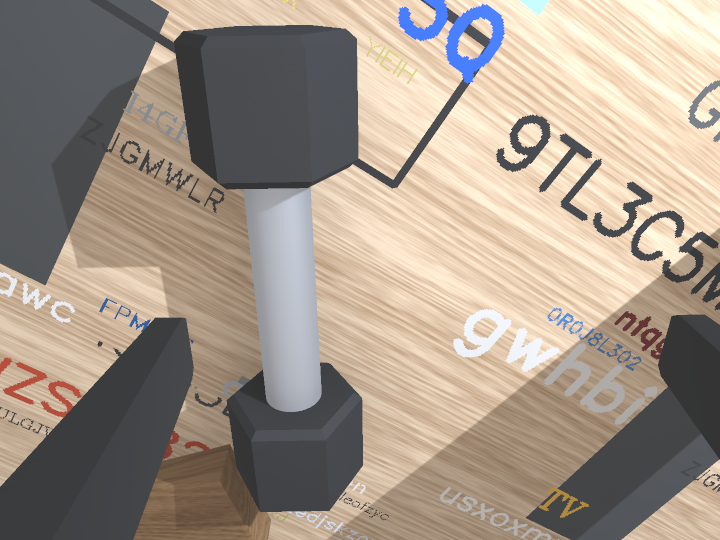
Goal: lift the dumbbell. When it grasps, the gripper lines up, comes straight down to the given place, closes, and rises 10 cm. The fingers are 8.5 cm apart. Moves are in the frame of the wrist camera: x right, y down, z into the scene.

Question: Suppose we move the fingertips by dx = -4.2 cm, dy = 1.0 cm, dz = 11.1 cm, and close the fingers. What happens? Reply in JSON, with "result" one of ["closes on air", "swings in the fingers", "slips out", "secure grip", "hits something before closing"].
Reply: {"result": "closes on air"}
